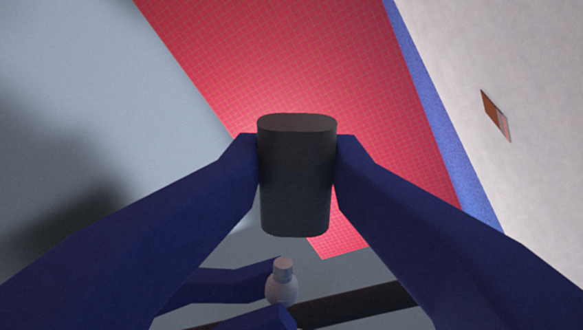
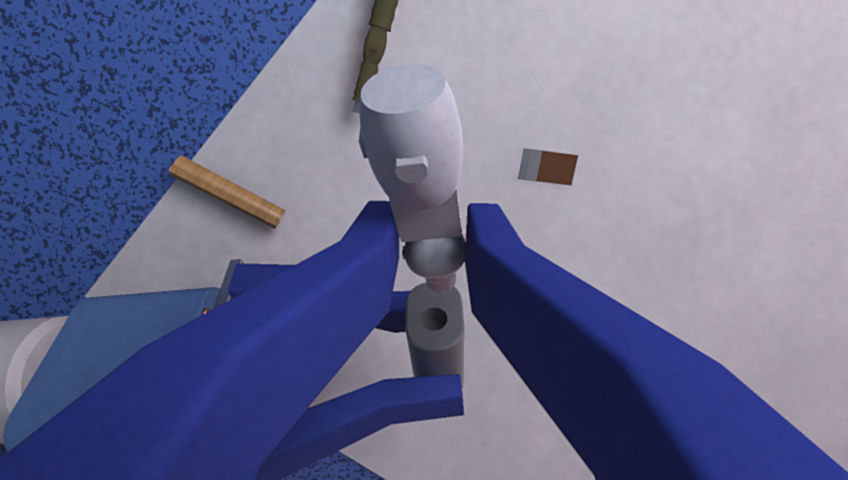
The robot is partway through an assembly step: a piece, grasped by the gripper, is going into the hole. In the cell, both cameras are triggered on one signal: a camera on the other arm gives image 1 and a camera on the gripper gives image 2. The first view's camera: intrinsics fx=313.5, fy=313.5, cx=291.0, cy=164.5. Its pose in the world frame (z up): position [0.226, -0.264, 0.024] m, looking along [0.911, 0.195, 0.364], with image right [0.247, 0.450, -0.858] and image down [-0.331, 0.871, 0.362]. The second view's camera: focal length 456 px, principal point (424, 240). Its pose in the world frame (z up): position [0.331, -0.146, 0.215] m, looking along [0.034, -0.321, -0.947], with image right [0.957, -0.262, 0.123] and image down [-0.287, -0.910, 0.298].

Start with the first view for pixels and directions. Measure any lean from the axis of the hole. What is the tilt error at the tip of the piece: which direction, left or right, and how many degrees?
Right, 3°
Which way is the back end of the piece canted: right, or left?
It's canted left.
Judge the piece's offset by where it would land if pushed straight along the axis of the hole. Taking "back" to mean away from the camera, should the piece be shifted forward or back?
forward
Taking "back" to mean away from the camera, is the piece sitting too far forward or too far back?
too far back
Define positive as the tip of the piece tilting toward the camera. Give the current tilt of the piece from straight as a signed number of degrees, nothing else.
-4
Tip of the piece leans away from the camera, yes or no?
Yes
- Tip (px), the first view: (283, 262)
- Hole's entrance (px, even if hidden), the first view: (289, 222)
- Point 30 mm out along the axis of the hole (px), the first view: (288, 277)
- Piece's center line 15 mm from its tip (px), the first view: (281, 288)
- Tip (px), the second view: (441, 280)
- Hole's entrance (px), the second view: (434, 318)
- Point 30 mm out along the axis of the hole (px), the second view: (429, 262)
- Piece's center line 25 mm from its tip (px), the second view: (430, 225)
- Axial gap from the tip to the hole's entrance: 24 mm
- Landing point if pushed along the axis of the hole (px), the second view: (443, 324)
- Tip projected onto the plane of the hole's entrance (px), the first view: (283, 217)
